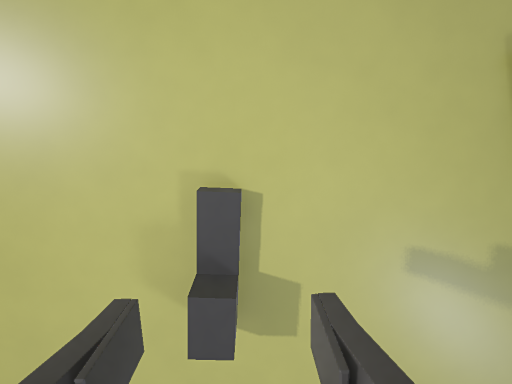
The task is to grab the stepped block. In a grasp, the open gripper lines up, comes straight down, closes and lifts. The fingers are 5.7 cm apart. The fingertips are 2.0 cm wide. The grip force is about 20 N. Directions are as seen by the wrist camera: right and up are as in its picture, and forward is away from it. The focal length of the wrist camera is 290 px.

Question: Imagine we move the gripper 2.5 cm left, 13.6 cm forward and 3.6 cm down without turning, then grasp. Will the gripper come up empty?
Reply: No.

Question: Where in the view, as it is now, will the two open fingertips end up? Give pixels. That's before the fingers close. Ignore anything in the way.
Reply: (177, 292) and (248, 290)

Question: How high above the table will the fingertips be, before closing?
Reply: 3.0 cm

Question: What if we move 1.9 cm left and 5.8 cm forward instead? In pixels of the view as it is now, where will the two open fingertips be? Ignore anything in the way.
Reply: (148, 275) and (254, 272)

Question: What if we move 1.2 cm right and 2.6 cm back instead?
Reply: (149, 372) and (377, 365)

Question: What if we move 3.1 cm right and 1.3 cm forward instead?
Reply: (236, 309) and (384, 305)
